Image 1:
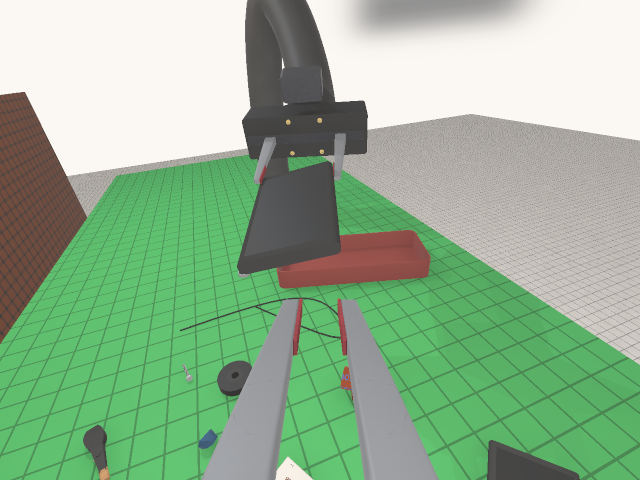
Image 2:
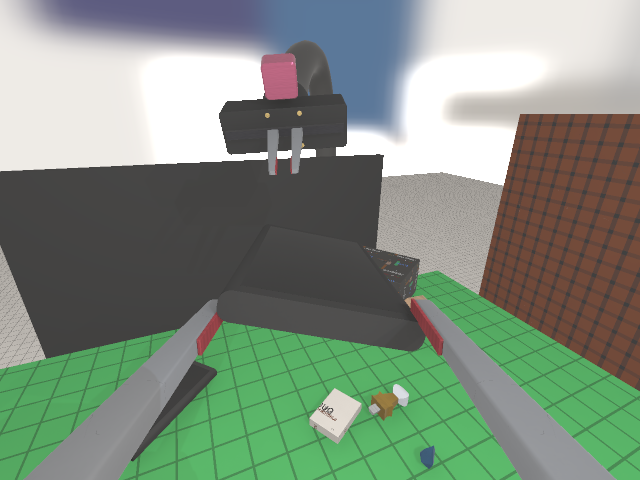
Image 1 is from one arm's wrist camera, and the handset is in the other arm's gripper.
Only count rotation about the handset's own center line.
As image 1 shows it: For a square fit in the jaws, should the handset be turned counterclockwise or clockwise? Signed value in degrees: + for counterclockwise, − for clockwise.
-11.9
